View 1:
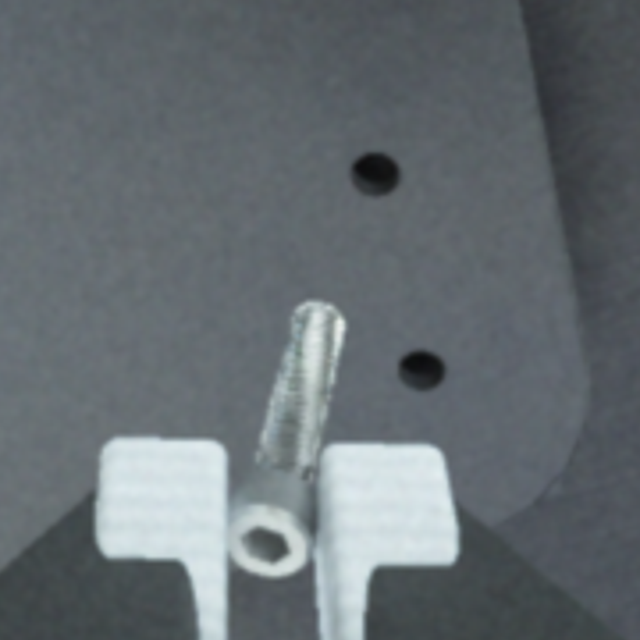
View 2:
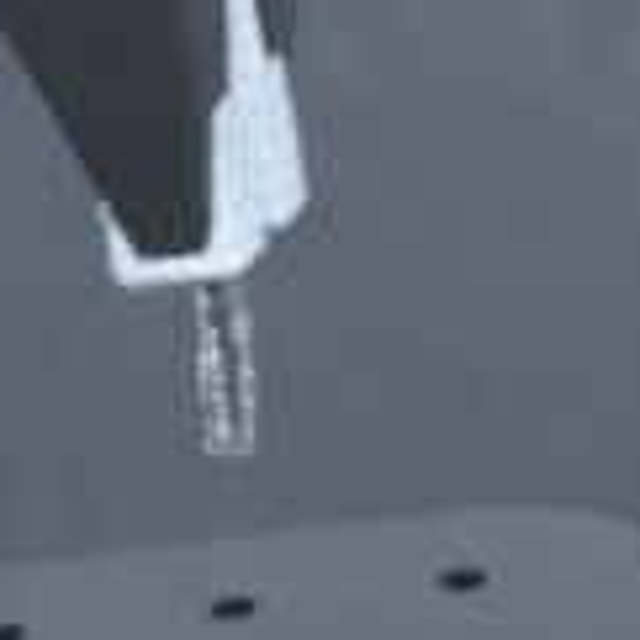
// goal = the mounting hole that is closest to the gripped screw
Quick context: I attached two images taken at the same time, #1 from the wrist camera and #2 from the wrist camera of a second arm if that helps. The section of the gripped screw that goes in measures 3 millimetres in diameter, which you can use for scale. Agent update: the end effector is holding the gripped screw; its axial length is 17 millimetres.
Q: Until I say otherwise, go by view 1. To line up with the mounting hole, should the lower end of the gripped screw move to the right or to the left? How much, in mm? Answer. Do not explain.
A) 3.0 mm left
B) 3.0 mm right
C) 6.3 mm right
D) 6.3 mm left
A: B
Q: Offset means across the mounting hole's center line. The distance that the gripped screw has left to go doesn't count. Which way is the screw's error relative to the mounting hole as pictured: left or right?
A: Left
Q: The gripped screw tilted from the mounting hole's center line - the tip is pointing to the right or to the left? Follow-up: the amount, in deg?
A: Right, 6°
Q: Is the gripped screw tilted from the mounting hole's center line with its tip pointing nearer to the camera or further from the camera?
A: Nearer
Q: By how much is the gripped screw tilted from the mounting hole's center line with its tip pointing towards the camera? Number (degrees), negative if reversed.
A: 6
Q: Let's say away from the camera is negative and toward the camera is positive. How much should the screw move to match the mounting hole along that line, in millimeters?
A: +2.3 mm
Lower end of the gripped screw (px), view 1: (318, 321)
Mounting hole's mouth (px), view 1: (375, 174)
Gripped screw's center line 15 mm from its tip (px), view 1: (271, 519)
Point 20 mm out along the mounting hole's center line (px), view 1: (370, 367)
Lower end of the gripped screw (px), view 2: (231, 445)
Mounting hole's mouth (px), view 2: (233, 608)
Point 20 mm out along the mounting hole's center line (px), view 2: (192, 322)
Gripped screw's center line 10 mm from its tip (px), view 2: (221, 301)
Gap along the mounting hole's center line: 13.0 mm
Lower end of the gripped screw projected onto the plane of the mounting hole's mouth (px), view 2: (256, 629)
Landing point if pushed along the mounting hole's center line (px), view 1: (327, 202)
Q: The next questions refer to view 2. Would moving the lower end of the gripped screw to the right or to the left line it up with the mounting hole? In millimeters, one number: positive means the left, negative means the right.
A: 1.3
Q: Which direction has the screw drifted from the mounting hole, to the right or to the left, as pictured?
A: It has drifted to the right.
